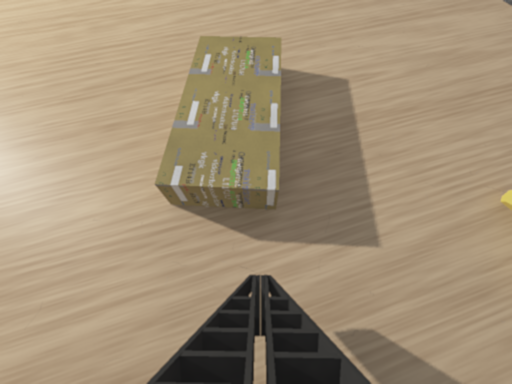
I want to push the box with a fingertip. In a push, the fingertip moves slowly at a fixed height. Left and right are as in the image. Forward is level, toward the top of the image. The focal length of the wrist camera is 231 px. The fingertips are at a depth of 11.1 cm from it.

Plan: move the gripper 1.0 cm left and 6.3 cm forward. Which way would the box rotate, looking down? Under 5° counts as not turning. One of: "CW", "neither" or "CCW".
neither

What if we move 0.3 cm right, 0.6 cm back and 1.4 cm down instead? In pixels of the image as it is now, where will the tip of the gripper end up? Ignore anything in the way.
[265, 298]

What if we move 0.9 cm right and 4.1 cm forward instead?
[276, 204]

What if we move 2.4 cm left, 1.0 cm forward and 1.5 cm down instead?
[216, 265]
